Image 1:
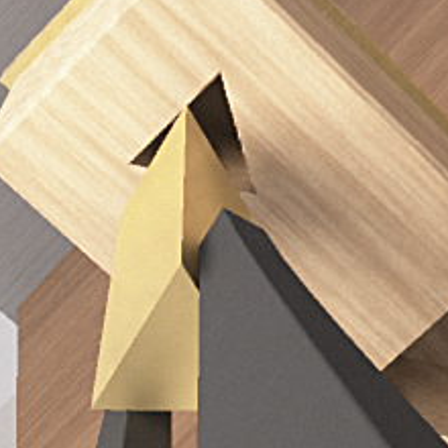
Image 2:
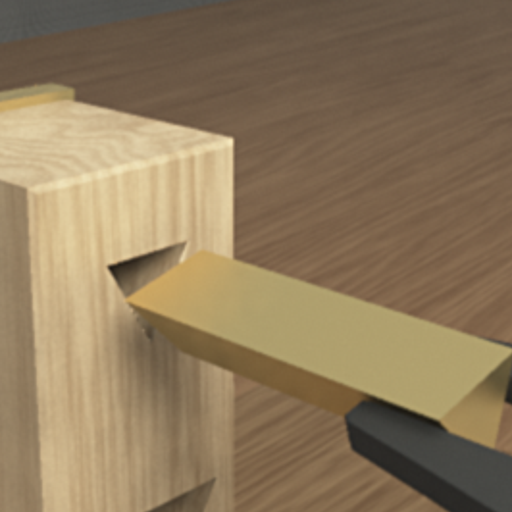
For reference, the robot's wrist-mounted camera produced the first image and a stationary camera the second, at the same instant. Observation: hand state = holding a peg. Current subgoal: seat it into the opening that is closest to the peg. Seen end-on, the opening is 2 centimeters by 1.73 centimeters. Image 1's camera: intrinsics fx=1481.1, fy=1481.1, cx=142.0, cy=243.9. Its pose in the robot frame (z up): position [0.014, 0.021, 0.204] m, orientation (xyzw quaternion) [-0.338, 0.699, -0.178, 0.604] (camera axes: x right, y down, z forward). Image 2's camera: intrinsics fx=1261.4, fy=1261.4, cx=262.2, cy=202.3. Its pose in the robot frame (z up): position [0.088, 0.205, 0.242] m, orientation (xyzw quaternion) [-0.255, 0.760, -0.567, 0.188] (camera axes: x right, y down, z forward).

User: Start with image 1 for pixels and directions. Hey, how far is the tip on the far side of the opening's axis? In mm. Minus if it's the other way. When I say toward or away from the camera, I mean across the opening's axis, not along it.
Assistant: 2.5
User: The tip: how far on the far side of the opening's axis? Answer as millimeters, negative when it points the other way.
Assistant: 2.5
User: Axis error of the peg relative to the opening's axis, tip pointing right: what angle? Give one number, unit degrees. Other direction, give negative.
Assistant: 0
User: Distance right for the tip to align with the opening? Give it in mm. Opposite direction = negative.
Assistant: 2.3
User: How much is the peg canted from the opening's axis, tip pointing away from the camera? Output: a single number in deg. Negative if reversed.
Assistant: 0
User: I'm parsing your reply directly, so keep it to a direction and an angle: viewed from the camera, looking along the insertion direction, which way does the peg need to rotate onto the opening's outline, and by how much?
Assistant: clockwise 14°
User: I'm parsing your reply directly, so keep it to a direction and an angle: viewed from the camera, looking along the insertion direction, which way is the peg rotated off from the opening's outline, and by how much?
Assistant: counterclockwise 14°
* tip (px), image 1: (186, 178)
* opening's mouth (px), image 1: (201, 144)
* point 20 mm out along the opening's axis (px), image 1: (202, 183)
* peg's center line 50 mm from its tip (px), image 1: (182, 304)
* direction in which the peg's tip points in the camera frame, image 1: [0.04, -0.34, 0.94]
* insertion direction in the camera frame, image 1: [0.04, -0.34, 0.94]
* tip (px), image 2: (170, 300)
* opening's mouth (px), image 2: (149, 283)
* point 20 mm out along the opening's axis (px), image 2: (226, 310)
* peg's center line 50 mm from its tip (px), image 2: (391, 382)
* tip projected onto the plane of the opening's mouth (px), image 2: (136, 288)
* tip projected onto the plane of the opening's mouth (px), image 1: (186, 160)
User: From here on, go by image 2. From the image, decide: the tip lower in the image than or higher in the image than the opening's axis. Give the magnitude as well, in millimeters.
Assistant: lower, 1.8 mm
